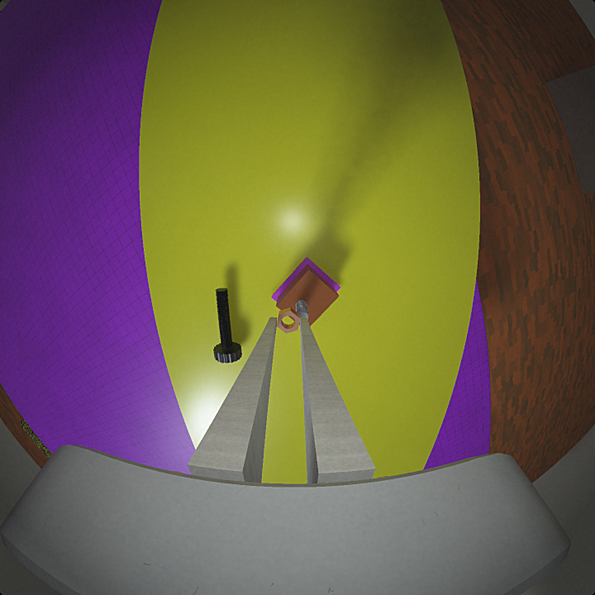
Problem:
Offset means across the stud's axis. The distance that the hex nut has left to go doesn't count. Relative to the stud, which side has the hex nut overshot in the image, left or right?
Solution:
Left
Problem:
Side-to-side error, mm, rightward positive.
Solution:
-8.6 mm
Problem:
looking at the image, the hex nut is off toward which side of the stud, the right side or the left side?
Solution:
the left side
